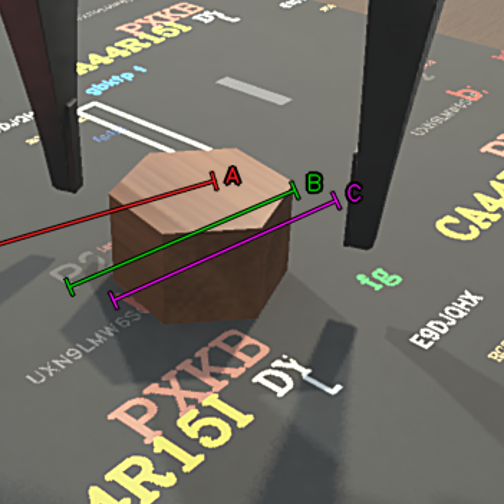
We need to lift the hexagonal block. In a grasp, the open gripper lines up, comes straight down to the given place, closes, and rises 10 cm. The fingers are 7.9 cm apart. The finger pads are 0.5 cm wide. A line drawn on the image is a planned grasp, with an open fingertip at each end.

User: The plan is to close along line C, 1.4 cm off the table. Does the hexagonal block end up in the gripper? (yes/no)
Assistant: yes
